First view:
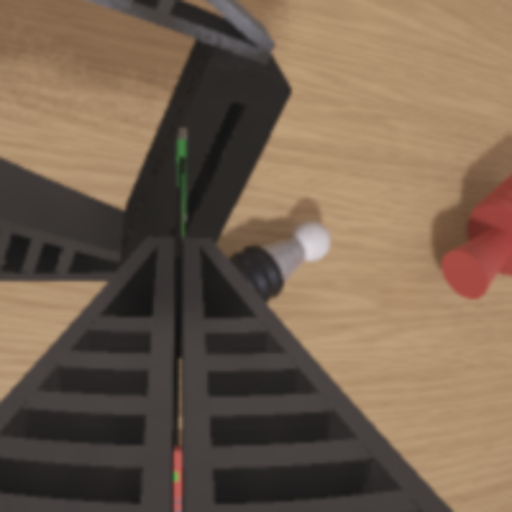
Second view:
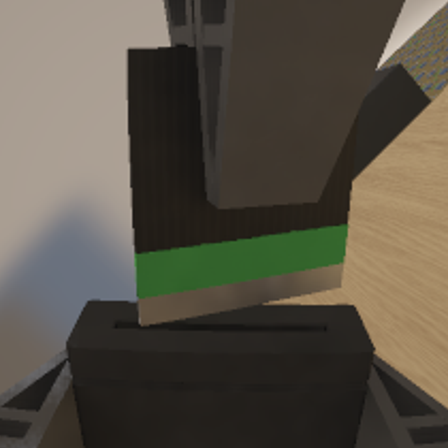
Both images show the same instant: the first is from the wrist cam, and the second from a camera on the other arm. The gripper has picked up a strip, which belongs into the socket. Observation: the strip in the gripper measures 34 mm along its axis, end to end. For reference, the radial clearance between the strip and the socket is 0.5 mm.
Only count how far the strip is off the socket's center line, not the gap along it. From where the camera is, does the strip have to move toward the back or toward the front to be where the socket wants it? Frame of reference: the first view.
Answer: front
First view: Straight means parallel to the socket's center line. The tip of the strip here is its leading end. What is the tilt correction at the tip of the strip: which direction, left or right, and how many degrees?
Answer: Left, 2.4°
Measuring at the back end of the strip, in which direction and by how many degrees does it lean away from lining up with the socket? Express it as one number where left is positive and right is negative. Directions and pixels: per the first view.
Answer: +2.4°
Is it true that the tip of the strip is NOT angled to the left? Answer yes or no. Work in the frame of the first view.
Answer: yes
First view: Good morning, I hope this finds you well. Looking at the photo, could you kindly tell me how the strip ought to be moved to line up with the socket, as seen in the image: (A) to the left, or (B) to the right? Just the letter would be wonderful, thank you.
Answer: B
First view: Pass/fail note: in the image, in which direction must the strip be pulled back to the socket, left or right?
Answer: Right
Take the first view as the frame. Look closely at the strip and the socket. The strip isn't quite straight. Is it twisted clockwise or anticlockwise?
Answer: anticlockwise
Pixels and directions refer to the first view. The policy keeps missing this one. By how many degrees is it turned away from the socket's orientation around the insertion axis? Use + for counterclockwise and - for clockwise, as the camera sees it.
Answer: 21.3°
